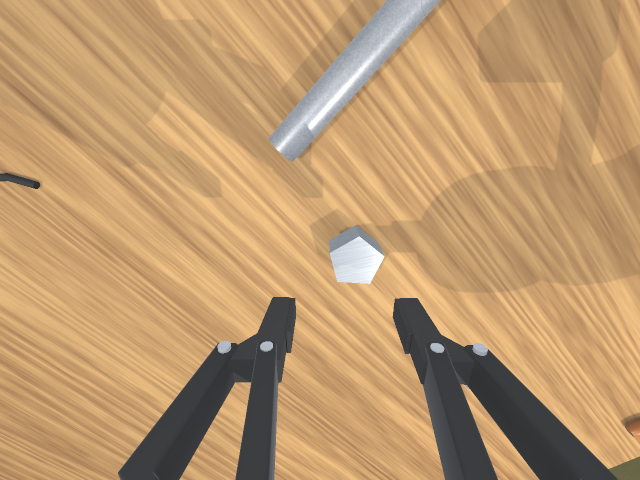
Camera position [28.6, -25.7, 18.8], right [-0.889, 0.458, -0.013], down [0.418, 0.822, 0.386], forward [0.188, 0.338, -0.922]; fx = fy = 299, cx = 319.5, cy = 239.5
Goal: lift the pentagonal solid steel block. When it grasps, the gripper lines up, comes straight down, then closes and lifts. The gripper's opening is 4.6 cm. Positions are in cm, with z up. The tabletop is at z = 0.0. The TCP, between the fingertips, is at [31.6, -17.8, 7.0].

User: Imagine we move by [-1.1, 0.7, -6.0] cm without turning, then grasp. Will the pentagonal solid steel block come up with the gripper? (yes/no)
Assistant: yes

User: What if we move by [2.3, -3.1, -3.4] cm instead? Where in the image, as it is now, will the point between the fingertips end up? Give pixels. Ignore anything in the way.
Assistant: [279, 245]

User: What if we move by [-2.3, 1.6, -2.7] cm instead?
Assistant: [391, 284]
